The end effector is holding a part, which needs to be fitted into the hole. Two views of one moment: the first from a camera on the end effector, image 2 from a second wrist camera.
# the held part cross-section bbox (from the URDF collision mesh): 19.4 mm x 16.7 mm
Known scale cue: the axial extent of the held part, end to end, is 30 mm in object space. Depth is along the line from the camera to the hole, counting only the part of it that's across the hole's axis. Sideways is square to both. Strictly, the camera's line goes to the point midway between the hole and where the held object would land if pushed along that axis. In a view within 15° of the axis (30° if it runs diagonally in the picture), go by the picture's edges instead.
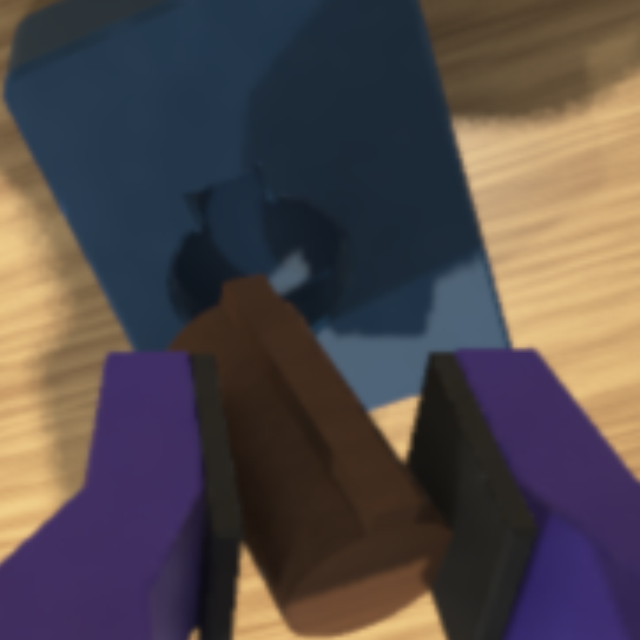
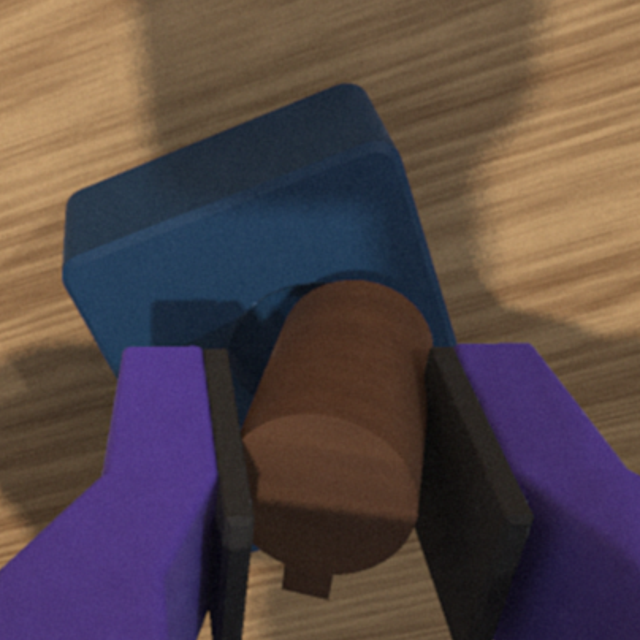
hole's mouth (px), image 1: [261, 277]
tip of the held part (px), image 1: [232, 355]
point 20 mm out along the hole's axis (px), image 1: [288, 387]
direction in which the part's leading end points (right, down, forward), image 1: [-0.30, -0.67, 0.68]
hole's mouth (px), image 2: [308, 352]
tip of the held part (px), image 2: [355, 348]
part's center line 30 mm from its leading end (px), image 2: [317, 497]
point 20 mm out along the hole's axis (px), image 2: [339, 467]
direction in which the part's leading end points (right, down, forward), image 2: [0.33, -0.43, 0.84]
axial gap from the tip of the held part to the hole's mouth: 0.0067 m
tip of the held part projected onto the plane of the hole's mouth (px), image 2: [343, 314]
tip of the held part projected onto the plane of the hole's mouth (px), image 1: [225, 320]
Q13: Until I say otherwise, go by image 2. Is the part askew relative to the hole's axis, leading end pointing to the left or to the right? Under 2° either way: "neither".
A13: right
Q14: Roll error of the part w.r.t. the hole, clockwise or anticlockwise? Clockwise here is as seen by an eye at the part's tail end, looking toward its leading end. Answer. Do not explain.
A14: clockwise
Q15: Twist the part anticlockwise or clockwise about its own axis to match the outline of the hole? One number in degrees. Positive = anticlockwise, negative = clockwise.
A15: 23
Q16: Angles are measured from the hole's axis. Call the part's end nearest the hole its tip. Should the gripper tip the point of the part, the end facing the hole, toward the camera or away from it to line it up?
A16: Toward the camera
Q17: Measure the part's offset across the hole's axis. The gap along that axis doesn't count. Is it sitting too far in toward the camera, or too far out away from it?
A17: Too far in toward the camera
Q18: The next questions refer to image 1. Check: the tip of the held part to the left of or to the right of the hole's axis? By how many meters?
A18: left, 0.0048 m
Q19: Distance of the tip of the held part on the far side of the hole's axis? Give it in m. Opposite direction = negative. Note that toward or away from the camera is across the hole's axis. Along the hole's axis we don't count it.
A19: 0.0046
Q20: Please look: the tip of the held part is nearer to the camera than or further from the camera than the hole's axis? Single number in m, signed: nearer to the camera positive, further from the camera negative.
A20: -0.0046
